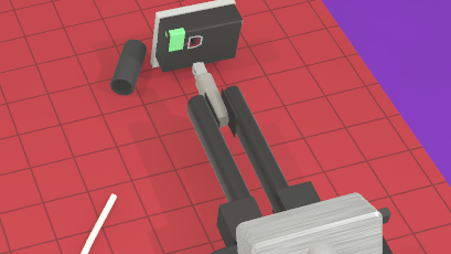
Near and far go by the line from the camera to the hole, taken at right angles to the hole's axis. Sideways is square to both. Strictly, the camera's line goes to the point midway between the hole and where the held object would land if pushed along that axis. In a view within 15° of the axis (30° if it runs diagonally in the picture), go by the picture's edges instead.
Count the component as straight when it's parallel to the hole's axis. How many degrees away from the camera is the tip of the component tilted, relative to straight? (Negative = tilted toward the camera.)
-2°
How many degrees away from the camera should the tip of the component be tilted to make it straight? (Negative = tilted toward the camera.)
2°
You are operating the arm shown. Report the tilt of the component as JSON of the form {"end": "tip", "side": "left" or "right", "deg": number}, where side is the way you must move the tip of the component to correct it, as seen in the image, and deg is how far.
{"end": "tip", "side": "left", "deg": 2}
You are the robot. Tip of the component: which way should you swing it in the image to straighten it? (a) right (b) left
b
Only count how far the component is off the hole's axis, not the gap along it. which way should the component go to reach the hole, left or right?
right
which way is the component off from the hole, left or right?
left
